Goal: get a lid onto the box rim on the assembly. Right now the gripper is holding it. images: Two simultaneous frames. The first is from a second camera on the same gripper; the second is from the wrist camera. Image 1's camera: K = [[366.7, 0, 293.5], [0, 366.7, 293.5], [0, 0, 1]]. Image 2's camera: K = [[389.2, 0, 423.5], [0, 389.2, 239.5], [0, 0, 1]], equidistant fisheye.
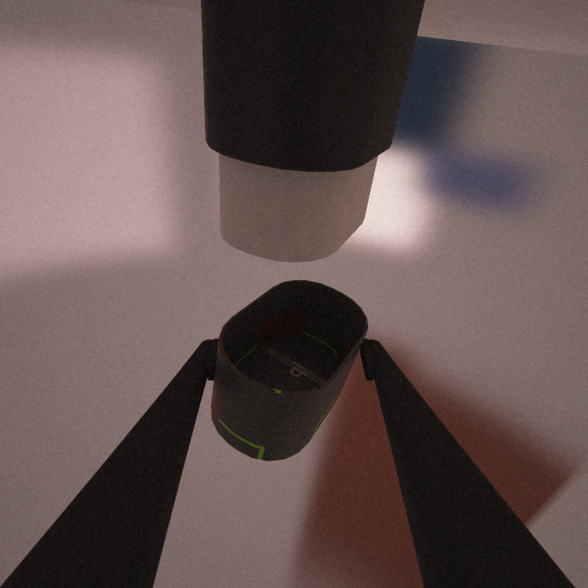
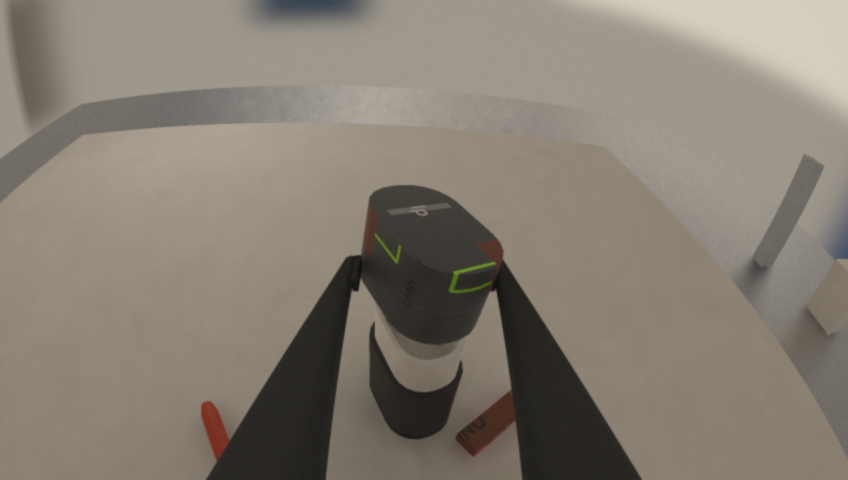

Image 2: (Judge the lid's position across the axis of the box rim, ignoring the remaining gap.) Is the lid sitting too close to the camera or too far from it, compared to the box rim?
Too close
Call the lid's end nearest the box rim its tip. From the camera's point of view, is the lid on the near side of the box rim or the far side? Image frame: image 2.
The near side.
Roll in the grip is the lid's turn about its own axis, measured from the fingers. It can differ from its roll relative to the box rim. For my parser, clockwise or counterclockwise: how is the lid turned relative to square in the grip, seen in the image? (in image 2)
counterclockwise
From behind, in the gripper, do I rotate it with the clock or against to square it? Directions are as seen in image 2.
with
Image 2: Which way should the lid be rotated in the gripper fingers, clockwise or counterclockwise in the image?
Clockwise
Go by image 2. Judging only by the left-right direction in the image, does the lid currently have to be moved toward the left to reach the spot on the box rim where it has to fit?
No
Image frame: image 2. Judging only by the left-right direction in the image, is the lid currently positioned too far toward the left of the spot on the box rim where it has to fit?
Yes
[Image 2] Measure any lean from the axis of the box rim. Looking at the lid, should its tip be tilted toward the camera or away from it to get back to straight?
away
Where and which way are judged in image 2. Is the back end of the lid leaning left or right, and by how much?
Right, 5.9°
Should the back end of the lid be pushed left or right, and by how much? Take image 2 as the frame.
Left, 5.9°
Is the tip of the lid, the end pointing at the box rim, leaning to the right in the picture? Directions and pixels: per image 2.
No
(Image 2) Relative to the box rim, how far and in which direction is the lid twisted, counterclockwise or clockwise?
It's twisted 4.9° counterclockwise.
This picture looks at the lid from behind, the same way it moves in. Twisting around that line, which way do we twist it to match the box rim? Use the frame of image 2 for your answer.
Clockwise.
